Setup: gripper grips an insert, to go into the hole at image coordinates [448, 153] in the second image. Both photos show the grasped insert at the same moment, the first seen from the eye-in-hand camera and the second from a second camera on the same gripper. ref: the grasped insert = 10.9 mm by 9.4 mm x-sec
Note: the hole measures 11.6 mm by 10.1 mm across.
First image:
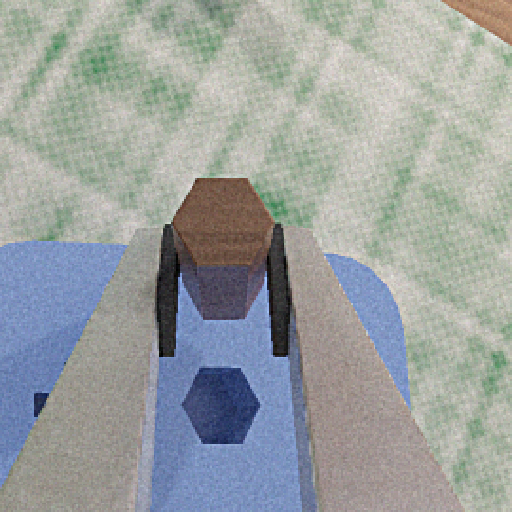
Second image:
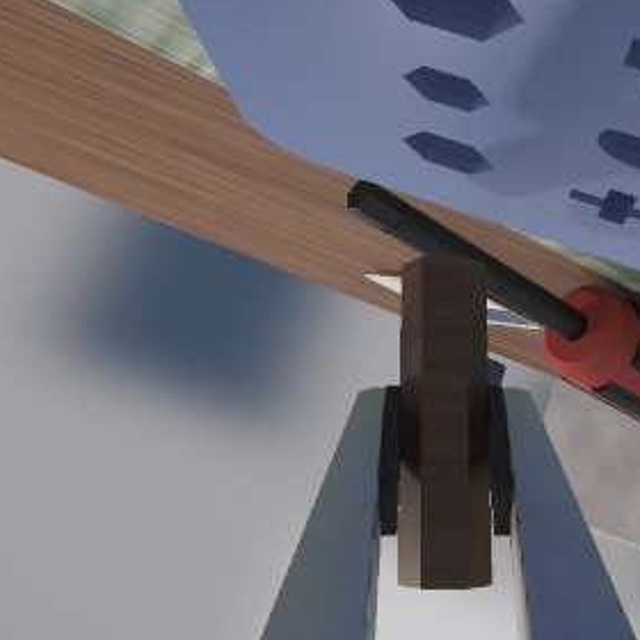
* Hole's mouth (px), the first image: (221,404)
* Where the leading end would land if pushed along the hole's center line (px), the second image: (467,198)
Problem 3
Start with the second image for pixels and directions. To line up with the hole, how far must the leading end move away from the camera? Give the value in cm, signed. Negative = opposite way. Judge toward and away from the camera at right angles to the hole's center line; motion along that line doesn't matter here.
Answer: -1.44
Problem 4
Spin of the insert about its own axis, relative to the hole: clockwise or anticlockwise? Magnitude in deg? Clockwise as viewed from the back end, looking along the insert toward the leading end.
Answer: Clockwise, 1°
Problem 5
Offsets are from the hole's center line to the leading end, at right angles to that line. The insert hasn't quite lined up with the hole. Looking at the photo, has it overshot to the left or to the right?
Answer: It has overshot to the right.
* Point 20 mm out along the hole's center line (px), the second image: (389,314)
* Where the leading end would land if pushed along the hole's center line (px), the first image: (201,296)
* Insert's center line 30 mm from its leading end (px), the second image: (444,515)
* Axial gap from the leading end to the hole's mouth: 0.95 cm
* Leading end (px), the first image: (223,284)
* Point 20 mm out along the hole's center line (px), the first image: (274,391)
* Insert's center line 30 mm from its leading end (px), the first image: (222,236)
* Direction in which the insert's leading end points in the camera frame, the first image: [0.02, 0.37, 0.93]
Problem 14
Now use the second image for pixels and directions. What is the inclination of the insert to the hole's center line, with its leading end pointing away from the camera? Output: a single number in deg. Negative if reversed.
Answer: 2
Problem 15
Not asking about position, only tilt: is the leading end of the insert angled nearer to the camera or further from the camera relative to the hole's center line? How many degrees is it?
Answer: Further, 2°
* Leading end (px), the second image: (443,264)
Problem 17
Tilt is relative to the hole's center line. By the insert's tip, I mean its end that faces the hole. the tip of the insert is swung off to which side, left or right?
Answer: left
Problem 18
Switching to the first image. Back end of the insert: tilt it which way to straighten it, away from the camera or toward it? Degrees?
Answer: Away from the camera, 18°
